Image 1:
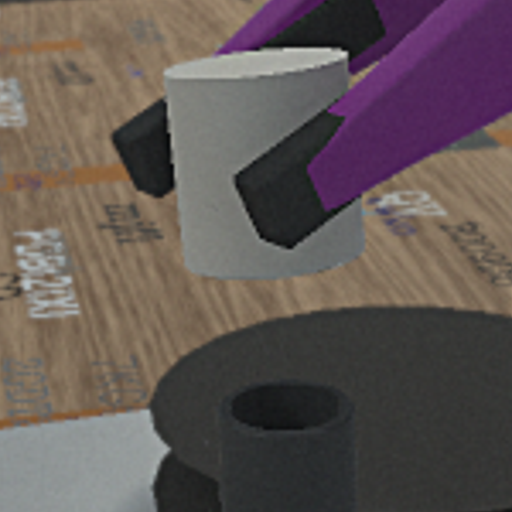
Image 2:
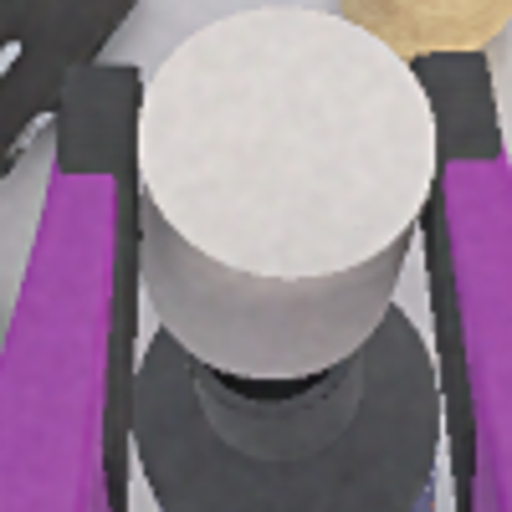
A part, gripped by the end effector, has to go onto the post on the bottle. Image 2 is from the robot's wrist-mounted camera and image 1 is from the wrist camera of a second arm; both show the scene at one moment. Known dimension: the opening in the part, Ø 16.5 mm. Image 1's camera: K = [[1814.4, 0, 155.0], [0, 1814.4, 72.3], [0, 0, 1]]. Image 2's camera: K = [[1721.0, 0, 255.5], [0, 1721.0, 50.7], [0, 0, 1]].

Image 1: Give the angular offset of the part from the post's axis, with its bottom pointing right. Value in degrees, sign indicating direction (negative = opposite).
4
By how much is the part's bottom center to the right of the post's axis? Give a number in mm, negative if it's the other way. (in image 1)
-0.6
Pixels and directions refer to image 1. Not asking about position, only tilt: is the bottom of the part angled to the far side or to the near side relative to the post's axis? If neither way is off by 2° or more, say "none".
near side
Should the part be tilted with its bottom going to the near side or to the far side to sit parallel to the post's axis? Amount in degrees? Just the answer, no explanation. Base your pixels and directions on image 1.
far side, 6°
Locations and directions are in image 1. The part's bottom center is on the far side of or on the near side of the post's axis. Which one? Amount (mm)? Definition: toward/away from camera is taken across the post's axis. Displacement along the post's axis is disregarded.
far side, 0.8 mm
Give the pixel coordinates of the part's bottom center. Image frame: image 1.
[274, 256]
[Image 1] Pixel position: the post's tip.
[285, 406]
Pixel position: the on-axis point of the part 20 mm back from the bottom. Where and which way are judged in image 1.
[255, 71]
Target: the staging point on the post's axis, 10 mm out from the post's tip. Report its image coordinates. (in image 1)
[282, 319]
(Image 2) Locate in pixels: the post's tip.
[270, 330]
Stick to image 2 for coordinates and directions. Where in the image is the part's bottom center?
[269, 256]
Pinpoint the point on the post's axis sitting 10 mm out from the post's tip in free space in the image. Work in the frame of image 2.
[262, 288]
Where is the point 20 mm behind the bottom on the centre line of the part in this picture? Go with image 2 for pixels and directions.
[286, 143]
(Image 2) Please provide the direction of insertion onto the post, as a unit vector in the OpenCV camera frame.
[0.07, 0.47, 0.88]
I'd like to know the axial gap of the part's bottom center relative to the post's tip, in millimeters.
16.8 mm
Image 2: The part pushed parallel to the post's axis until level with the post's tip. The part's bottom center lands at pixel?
[282, 329]
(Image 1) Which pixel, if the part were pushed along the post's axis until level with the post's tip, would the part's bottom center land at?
[280, 403]
